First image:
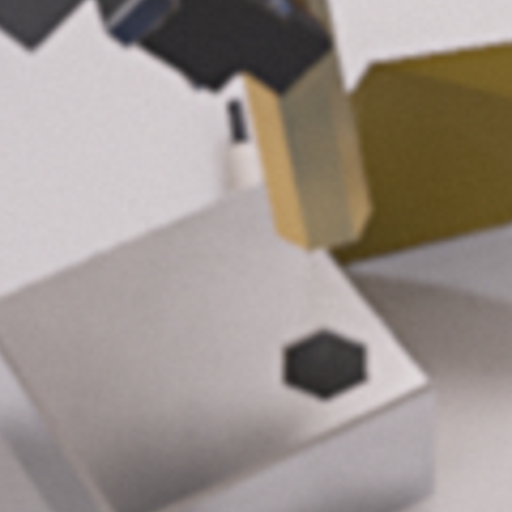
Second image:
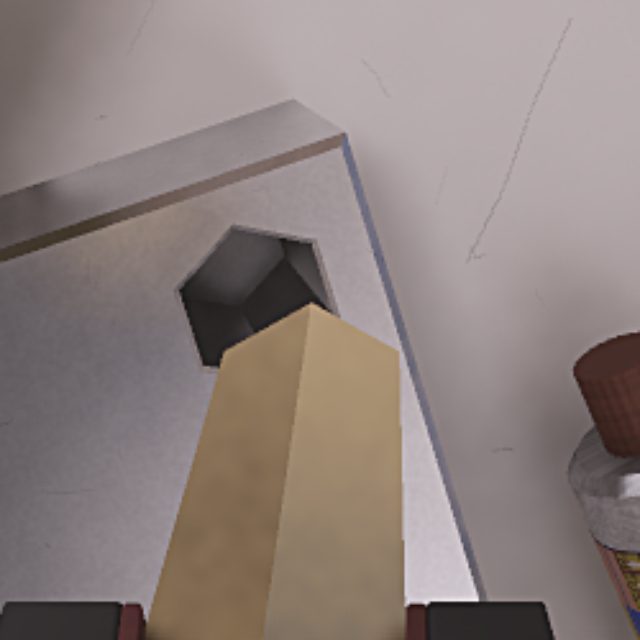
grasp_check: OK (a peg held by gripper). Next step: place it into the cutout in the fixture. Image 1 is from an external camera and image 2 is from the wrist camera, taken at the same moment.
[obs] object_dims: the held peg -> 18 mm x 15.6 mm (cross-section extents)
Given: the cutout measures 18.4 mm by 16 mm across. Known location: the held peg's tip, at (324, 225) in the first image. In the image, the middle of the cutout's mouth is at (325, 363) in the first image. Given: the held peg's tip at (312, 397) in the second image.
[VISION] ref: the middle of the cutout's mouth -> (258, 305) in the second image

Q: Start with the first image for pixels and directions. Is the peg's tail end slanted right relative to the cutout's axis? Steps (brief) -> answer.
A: Tip at (324, 225)
20 mm back along its center line: (305, 137)
If it were straight, that would be at (320, 151)
The difference has a component of 14.2 px left
At about 5.56 px/mm, that's 14.2 / 5.56 = 2.6 mm
Its tail end leans asin(2.6 / 20) = 7° that way, so its tip points right
Final answer: no

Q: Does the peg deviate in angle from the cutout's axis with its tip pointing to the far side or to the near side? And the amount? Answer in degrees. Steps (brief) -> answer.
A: If it were straight, the peg would be seen about 42° from end-on
It's seen about 54° from end-on
Its tail end leans 54 - 42 = 12° to the far side, so its tip points to the near side
Final answer: near side, 12 degrees

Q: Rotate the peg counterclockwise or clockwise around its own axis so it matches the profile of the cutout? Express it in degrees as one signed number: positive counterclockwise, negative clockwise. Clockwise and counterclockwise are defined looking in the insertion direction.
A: +16

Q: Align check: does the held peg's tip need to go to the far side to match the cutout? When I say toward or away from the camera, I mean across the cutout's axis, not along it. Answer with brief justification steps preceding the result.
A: The first image: tip at (324, 225), cutout at (325, 363)
The second image: tip at (312, 397), cutout at (258, 305)
Let g be the gap along the axis, d the offset away from the first image's camera, and s the offset to the right in the first image
s ≈ 0.9 mm
In the first image it looks 25.6 mm out along the axis: 0.63 g + 0.78 d = 25.6
In the second image it looks 9.5 mm out along the axis: 0.28 g - 0.65 d - 0.71 s = 9.5
Solving: g = 39.1 mm, d = 1.2 mm
Final answer: no

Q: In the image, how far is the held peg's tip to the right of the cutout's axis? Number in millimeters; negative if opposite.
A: +0.9

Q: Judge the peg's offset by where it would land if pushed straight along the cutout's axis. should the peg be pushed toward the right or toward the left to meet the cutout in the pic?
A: toward the left
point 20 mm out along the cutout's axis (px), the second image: (288, 351)
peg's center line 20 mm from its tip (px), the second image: (300, 497)
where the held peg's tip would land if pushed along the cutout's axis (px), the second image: (248, 296)
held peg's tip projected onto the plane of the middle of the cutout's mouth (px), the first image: (329, 357)

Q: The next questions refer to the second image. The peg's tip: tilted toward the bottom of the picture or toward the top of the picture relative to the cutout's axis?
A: up

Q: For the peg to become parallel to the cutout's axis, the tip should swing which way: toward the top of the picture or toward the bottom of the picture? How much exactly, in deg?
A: down, 5 degrees
